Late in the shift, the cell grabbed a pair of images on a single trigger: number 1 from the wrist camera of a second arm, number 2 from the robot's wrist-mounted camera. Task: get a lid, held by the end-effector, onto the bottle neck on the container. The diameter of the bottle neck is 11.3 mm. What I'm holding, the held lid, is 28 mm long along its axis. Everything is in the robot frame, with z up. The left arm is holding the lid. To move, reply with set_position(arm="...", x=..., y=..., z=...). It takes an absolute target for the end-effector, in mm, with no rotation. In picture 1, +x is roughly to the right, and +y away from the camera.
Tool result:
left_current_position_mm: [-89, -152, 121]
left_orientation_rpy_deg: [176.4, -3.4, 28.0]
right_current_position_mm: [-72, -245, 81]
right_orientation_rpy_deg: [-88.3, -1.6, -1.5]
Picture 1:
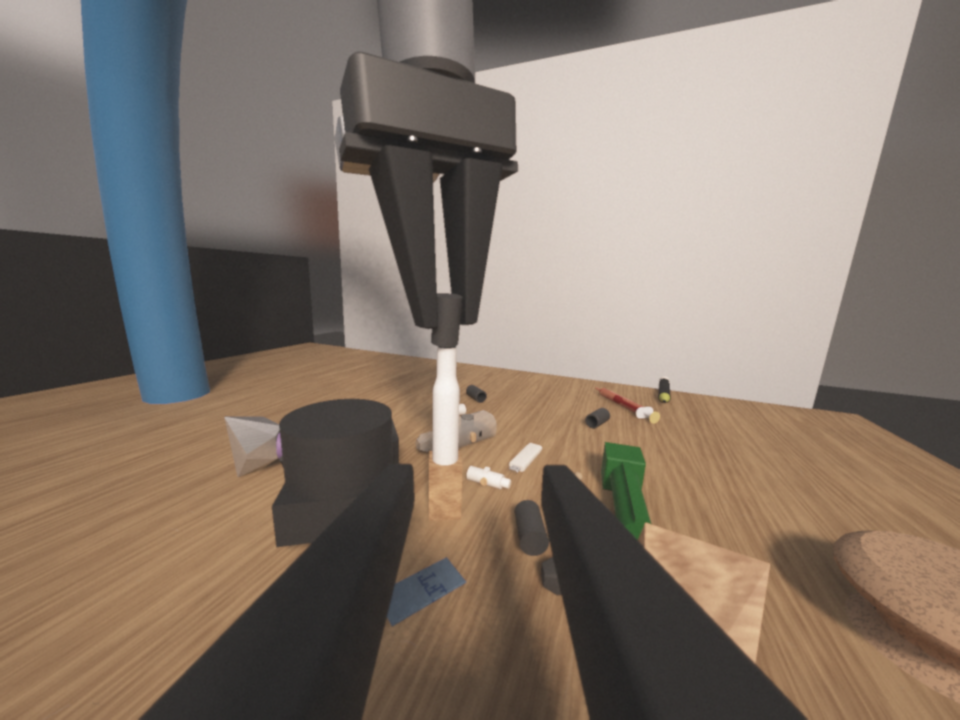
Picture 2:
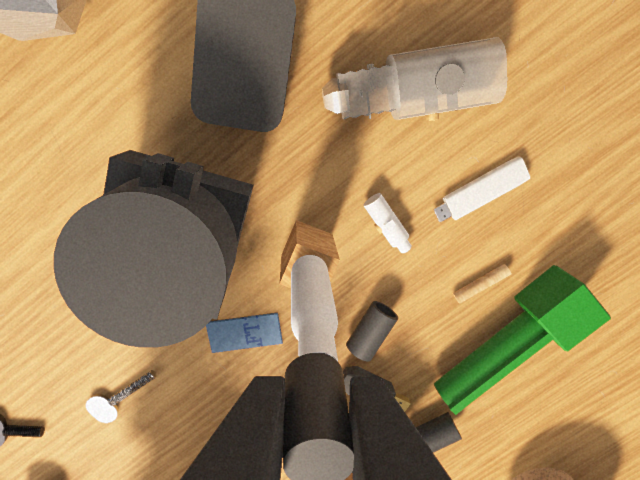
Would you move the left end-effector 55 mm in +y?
set_position(arm="left", x=-89, y=-97, z=121)

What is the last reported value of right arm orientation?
[-88.3, -1.6, -1.5]
